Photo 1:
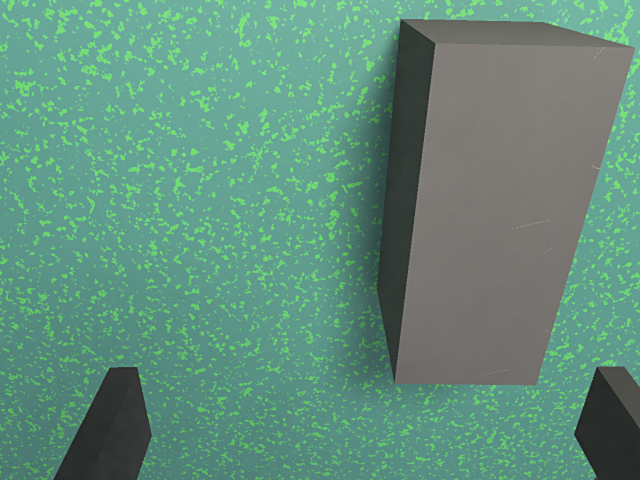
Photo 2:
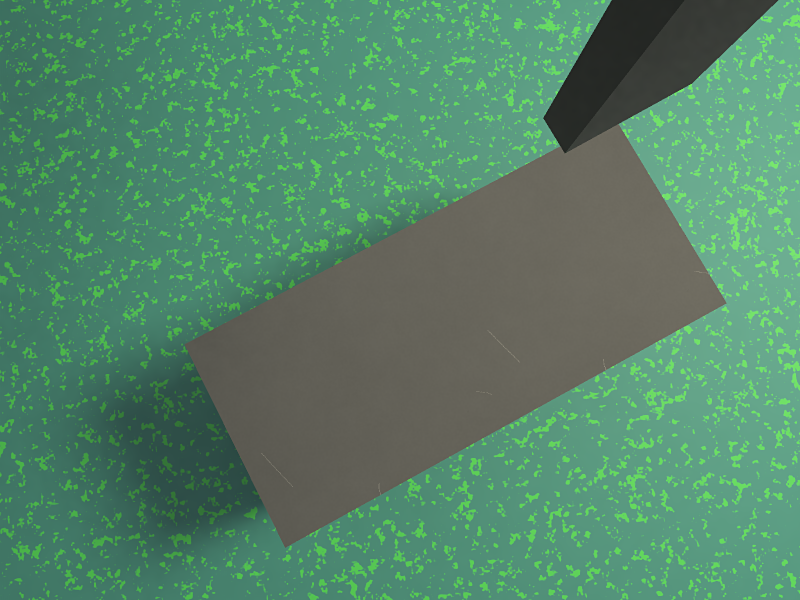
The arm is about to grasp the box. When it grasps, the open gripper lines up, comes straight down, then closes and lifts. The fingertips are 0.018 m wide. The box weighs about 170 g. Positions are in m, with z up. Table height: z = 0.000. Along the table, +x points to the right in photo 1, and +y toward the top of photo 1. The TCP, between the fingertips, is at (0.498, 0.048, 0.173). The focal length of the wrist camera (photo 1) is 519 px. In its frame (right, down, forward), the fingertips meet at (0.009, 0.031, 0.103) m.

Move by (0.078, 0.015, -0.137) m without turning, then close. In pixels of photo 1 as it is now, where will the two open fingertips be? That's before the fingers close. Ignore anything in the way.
(423, 124) and (629, 125)

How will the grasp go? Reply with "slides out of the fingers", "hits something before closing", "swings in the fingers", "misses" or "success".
hits something before closing

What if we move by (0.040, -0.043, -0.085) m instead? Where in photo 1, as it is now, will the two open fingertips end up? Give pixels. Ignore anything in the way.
(334, 314) and (559, 314)

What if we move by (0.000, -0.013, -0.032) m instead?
(188, 343) and (516, 343)
